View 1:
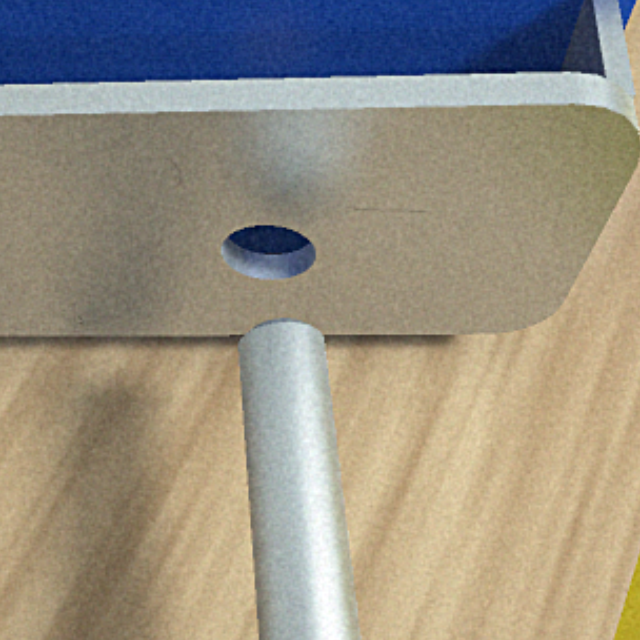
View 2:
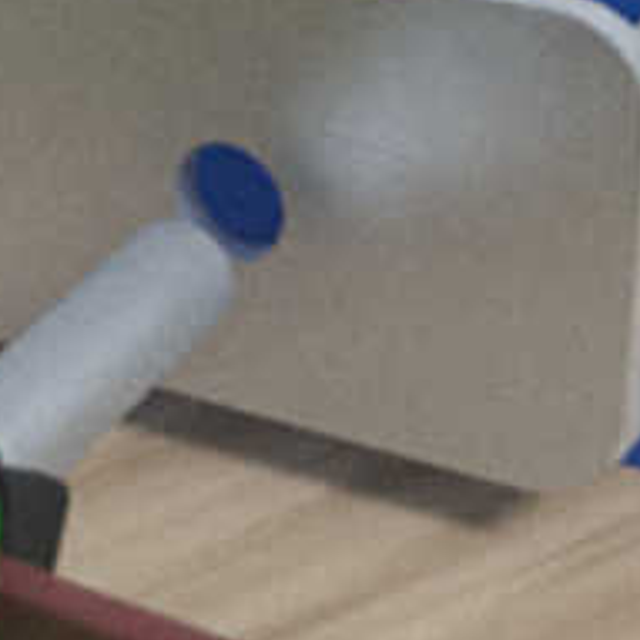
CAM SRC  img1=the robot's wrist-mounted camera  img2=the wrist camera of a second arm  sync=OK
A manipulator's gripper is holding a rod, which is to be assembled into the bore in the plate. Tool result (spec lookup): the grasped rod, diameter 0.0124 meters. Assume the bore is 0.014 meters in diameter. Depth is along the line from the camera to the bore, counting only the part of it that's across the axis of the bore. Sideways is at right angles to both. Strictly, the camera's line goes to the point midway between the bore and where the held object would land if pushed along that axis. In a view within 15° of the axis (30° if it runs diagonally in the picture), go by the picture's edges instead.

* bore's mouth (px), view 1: [268, 253]
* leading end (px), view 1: [280, 334]
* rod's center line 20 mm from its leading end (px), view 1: [293, 465]
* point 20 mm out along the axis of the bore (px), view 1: [262, 377]
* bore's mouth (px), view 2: [228, 202]
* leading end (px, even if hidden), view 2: [185, 269]
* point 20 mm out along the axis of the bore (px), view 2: [128, 274]
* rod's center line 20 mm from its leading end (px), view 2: [100, 350]
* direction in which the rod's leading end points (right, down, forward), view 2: [0.43, -0.43, 0.79]
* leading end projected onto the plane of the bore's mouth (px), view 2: [244, 226]
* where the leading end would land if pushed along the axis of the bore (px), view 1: [283, 262]

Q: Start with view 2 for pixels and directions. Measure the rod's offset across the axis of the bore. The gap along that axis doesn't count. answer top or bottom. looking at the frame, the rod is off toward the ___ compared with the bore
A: bottom

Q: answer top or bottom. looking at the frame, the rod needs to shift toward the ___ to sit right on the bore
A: top

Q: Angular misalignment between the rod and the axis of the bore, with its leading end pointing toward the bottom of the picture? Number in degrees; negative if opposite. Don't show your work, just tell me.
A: -4

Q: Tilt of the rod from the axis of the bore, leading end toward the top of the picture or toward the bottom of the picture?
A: up

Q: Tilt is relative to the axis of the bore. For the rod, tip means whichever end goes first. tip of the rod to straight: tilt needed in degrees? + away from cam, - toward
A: -6°

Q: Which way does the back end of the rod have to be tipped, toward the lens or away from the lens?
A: Away from the lens

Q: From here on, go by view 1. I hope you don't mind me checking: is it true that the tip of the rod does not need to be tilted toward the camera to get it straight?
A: No

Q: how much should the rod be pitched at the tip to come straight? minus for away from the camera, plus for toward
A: +2°
